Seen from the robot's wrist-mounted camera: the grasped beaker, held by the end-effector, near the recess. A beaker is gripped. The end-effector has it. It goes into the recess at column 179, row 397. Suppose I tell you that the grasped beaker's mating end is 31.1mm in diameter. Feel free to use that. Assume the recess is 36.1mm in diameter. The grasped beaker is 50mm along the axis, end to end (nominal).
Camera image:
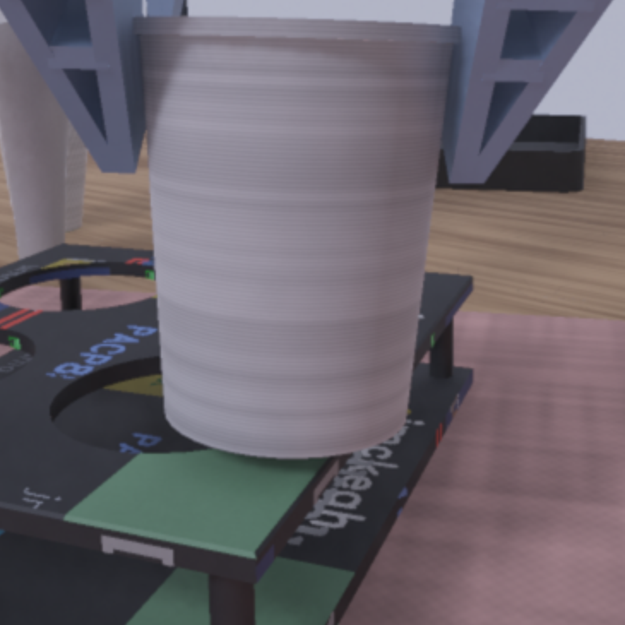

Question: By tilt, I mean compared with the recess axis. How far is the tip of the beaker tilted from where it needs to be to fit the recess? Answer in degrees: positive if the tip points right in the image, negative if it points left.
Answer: -3°
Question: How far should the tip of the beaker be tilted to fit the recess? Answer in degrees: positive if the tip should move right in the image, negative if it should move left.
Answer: +3°
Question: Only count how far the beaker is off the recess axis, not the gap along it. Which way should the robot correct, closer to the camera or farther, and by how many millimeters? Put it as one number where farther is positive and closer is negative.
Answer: +12 mm
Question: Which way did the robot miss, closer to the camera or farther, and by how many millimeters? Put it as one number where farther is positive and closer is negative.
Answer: -12 mm
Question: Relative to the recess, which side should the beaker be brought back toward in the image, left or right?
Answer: Left
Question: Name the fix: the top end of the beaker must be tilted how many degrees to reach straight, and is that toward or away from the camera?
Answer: 2 degrees toward the camera
